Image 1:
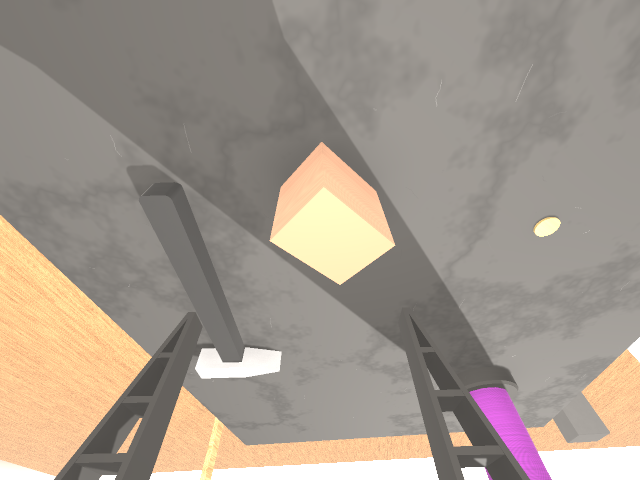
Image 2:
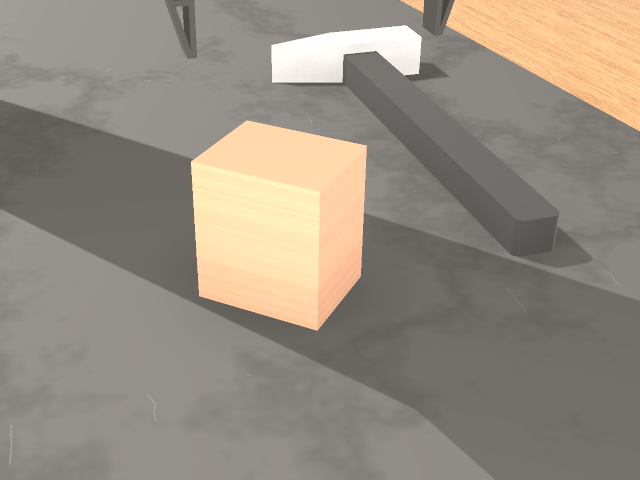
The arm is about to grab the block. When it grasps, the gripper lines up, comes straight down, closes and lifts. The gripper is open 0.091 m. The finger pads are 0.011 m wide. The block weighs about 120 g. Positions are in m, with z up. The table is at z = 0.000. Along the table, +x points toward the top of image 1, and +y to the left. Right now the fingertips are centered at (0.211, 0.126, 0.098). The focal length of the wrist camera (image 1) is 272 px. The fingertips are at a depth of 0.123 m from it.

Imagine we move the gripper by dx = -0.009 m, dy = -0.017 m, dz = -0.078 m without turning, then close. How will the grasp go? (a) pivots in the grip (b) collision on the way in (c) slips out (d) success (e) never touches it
c
